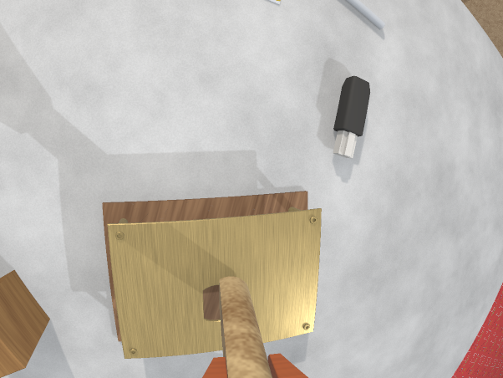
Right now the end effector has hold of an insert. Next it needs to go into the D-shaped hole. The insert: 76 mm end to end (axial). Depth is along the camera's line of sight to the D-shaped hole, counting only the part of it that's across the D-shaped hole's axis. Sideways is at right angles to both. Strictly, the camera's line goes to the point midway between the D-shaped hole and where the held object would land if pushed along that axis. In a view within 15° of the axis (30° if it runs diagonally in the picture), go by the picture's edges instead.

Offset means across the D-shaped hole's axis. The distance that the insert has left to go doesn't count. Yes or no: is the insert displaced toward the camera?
Yes
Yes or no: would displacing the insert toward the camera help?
No
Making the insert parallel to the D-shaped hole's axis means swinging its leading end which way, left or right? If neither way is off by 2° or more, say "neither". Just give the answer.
left
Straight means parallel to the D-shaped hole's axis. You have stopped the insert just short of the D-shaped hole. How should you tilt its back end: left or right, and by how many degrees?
Right, 11°
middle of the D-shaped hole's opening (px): (216, 304)
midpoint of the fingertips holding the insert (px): (246, 367)
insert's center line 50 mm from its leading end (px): (239, 356)
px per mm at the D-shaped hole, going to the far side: 1.6
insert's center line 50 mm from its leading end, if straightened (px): (264, 347)
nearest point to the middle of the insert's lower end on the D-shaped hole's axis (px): (217, 306)
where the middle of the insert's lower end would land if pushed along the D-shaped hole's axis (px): (228, 290)
